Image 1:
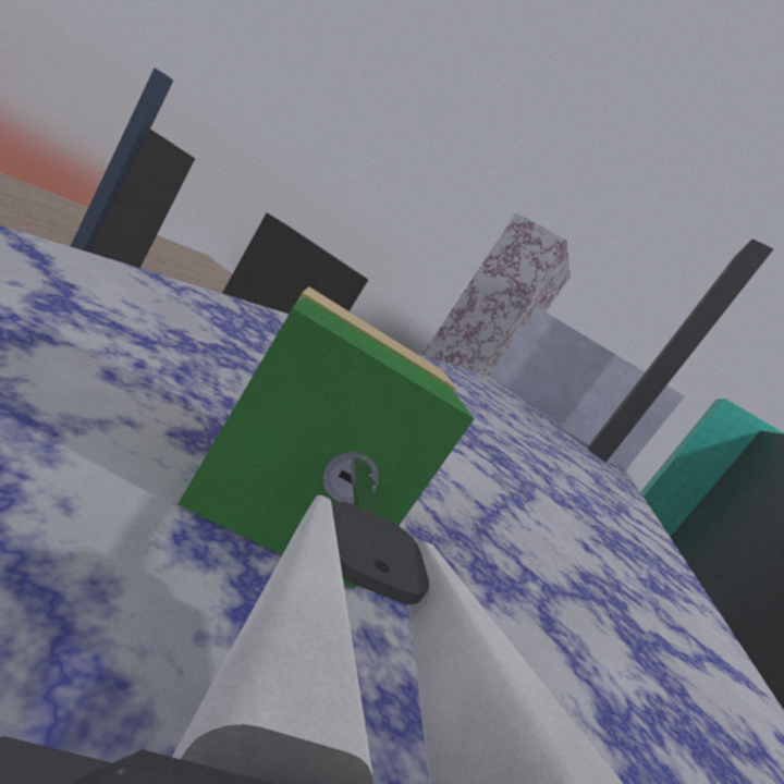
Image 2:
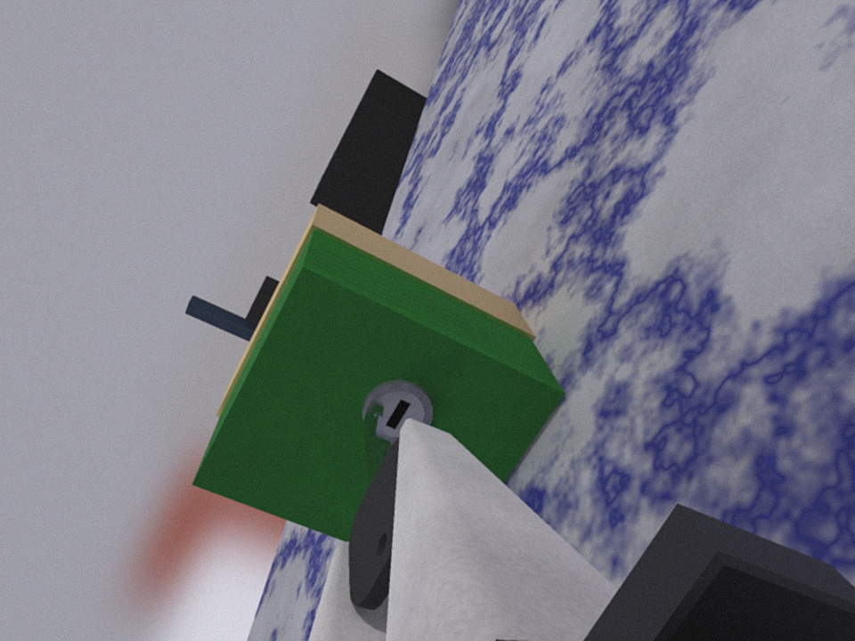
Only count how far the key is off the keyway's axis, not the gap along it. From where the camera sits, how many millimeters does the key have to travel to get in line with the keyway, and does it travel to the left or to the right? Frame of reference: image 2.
6.2 mm, to the right
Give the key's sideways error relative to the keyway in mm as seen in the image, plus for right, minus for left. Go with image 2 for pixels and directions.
-6.2 mm
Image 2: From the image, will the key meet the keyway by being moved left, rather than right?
No
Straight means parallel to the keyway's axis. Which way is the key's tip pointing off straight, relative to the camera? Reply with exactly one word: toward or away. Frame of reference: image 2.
away
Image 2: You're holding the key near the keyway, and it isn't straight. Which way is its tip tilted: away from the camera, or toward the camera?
away
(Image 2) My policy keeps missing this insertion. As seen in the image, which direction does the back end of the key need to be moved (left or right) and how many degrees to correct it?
Left, 2 degrees
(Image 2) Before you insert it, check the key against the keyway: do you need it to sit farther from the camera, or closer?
Farther
